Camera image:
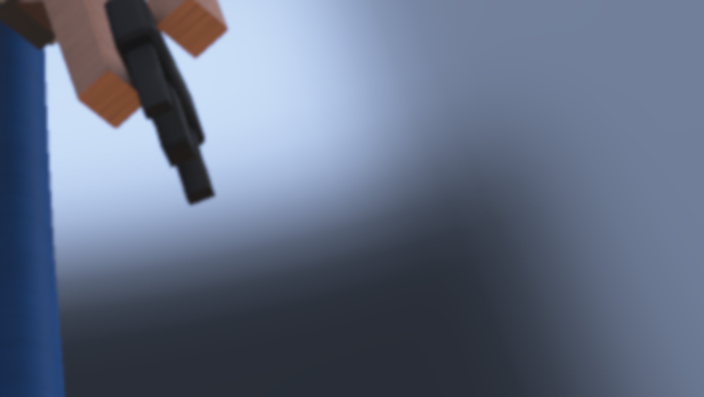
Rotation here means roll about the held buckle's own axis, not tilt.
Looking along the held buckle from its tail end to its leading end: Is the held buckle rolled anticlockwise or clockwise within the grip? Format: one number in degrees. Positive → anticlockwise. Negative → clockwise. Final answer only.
22

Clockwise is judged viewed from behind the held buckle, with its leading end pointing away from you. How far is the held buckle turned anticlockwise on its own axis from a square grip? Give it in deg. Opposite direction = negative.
22

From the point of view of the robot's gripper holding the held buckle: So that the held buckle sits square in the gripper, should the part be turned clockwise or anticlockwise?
clockwise
